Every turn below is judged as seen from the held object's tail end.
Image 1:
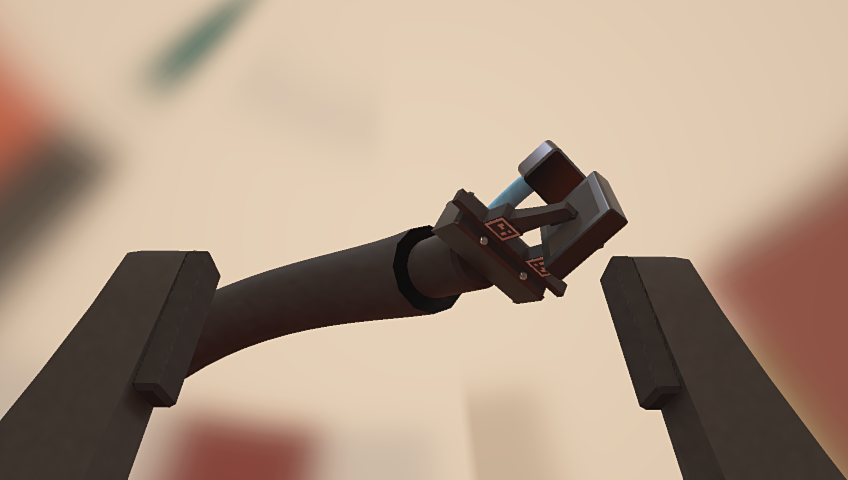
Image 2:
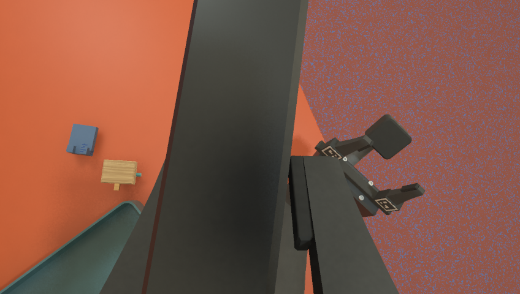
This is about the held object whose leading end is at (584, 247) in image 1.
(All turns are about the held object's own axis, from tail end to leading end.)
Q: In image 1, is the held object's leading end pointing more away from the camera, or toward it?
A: toward
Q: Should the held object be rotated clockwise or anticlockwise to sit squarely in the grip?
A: anticlockwise
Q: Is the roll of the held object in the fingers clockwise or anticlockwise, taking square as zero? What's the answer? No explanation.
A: clockwise
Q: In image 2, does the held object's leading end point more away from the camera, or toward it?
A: away
